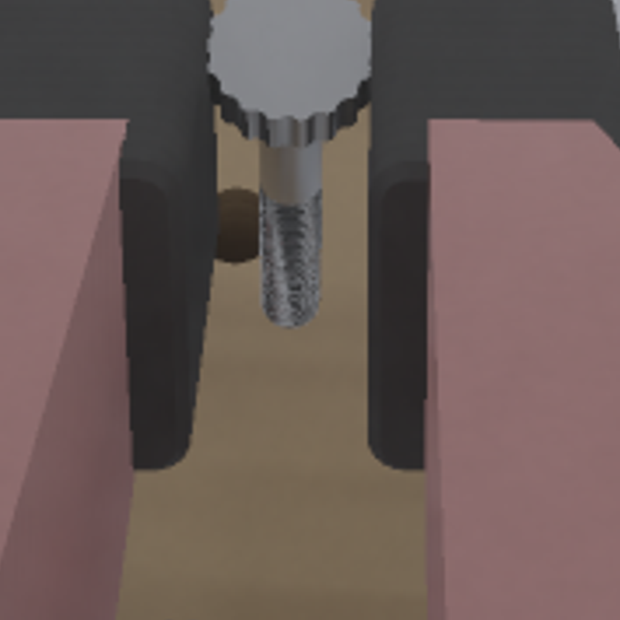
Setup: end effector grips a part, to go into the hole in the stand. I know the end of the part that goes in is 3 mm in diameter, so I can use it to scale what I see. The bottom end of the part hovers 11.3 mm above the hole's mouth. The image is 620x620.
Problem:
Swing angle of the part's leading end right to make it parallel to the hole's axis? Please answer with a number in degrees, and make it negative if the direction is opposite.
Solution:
1
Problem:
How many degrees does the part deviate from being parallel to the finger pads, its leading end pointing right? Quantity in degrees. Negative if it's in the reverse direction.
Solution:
-2
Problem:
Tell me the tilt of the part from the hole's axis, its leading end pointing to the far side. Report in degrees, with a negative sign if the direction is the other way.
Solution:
-7
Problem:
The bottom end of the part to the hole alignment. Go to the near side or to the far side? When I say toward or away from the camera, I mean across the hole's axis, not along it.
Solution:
far side
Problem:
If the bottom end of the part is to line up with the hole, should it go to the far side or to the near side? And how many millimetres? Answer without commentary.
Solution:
far side, 8.7 mm
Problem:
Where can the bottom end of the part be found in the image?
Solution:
[290, 302]
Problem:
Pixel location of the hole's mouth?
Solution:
[235, 225]
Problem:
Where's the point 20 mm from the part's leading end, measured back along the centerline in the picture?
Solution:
[290, 95]
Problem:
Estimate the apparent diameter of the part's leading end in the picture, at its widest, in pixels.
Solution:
60 px
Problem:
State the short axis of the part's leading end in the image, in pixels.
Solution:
54 px
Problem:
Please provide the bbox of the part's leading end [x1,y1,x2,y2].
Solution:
[260, 276, 320, 330]
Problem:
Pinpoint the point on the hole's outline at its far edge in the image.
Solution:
[233, 187]
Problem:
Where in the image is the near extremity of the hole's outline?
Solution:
[238, 263]
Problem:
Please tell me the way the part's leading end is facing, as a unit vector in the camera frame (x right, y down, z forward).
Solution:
[-0.05, 0.60, 0.80]
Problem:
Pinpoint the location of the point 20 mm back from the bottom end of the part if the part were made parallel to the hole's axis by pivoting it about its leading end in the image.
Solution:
[284, 148]
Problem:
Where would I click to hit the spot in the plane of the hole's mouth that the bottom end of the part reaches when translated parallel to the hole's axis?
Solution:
[293, 371]
